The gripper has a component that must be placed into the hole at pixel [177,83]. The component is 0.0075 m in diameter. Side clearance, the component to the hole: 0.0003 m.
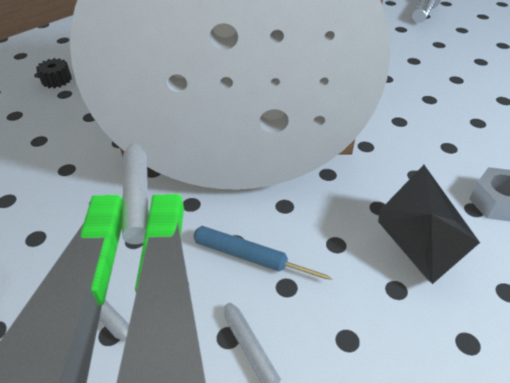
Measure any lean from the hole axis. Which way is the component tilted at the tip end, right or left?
Left
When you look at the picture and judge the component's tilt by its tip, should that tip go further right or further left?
The tip should go further right.
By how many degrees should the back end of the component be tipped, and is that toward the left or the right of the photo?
9°, toward the left.
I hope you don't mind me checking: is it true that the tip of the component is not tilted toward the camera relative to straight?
Yes
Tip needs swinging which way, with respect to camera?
Toward the camera.
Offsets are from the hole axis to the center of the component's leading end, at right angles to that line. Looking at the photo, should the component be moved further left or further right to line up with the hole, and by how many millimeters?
Further right, 10.5 mm
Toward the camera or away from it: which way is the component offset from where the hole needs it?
Toward
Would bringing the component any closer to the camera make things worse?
Yes
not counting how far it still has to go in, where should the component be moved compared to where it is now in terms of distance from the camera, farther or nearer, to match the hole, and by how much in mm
farther, 5.7 mm
